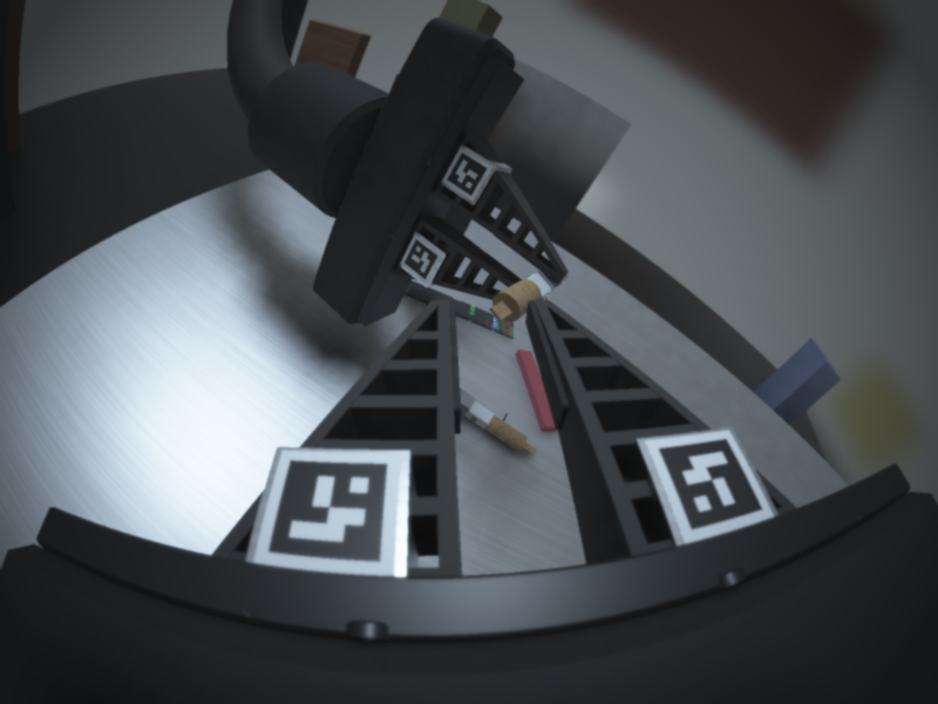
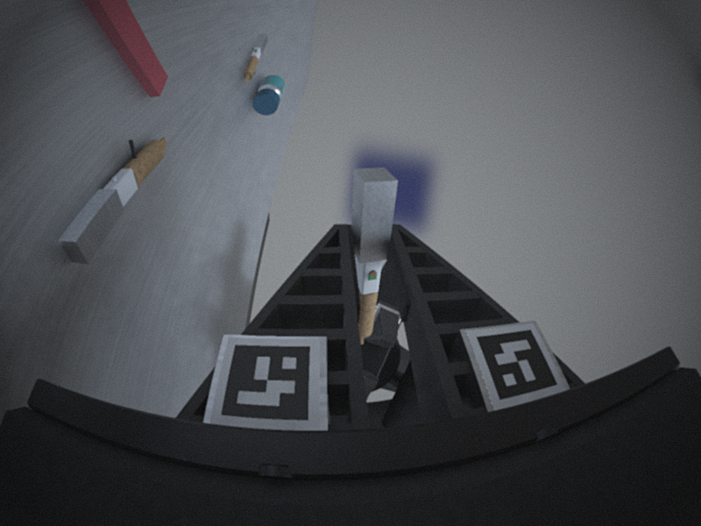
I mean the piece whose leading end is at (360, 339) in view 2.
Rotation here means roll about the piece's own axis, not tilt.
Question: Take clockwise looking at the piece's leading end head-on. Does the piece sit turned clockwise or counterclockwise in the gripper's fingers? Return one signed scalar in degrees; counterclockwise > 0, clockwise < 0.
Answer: -12
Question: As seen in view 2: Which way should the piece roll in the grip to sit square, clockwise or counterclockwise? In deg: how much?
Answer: 12° clockwise
